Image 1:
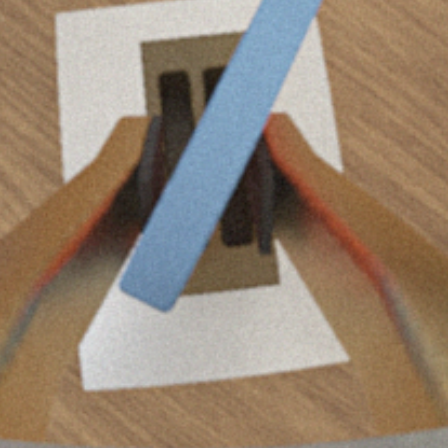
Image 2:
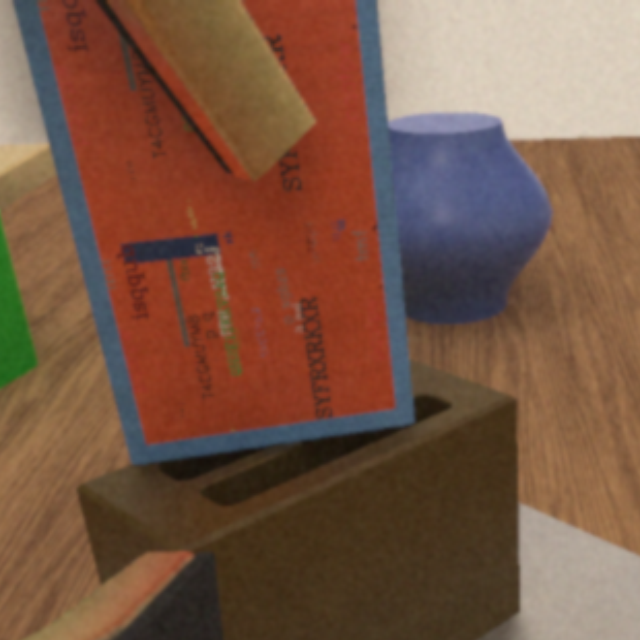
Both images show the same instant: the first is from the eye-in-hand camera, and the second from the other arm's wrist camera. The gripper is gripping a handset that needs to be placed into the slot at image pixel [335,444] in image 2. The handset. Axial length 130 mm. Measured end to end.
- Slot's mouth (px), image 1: (227, 154)
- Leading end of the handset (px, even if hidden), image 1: (204, 181)
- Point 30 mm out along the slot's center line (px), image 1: (233, 137)
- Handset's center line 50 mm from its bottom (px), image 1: (212, 165)
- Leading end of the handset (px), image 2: (275, 437)
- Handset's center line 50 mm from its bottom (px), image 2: (239, 222)
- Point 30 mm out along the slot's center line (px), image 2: (320, 319)
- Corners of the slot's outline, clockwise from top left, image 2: (194, 489), (423, 391), (456, 404), (225, 508)
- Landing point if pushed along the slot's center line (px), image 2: (277, 445)
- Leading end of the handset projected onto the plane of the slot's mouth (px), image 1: (204, 182)
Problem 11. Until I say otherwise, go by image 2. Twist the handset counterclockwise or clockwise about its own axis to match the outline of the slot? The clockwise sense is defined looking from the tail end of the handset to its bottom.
Counterclockwise
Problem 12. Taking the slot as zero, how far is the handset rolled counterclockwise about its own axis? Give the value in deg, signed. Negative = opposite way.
-33
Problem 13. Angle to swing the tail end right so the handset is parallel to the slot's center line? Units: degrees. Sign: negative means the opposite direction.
1
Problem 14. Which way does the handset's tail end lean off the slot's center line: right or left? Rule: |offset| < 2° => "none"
none
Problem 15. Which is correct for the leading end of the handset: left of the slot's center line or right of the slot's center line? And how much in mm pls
Left, 13.1 mm
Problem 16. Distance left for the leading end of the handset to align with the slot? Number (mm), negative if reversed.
-13.1
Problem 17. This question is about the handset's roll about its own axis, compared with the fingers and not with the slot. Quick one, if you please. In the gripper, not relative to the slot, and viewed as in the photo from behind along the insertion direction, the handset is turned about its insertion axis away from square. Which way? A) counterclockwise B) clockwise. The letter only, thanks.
B
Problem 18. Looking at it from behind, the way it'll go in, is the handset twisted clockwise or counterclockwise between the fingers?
clockwise
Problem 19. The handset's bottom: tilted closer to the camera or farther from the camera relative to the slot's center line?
Farther
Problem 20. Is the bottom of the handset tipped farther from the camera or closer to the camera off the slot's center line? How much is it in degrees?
Farther, 2°
